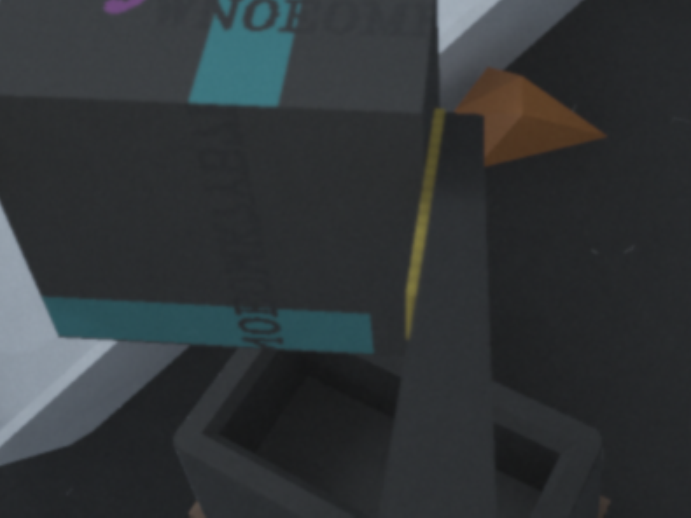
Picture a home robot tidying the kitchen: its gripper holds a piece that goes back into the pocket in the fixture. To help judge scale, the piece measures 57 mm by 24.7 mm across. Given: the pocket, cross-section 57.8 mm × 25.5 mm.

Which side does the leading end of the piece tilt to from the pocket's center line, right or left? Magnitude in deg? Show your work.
Leading end at (258, 278)
50 mm back along its center line: (212, 58)
If it were straight, that would be at (197, 55)
The difference has a component of 13.8 px right
At about 7.85 px/mm, that's 13.8 / 7.85 = 1.8 mm
Its rear end leans asin(1.8 / 50) = 2° that way, so its leading end points left
Answer: Left, 2°
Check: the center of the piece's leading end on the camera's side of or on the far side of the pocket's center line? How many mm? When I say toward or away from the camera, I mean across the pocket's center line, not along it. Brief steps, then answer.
Leading end at (258, 278), pocket at (386, 438)
Gap along the axis ≈ 45.5 mm
Pushed straight in, it lands at (297, 421)
Its miss has a component of 40.7 px away from the camera
Scale that way ≈ 5.07 px/mm
Offset = 40.7 / 5.07 = 8.0 mm
Answer: Far side, 8.0 mm
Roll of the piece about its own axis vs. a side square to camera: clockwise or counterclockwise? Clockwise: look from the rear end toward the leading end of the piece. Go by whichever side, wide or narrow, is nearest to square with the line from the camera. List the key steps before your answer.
Across its leading end, its midline runs from (82, 269) to (437, 287)
Square to the camera, that would run from (74, 324) to (431, 234)
So it's rolled about 20° clockwise
Answer: Clockwise
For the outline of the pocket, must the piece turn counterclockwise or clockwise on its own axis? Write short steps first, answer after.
Across its leading end, its midline runs from (82, 269) to (437, 287)
Matched to the pocket, that would run from (118, 209) to (414, 355)
So it's rolled about 25° counterclockwise
Answer: Clockwise
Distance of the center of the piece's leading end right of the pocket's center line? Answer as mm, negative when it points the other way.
-14.9
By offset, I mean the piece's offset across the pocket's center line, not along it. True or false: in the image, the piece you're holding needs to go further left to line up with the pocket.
False
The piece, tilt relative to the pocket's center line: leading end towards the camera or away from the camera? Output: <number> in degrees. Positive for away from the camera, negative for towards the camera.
+1
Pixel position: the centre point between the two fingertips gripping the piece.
(231, 119)
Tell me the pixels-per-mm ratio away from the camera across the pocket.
5.2
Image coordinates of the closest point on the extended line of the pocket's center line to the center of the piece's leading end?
(360, 295)
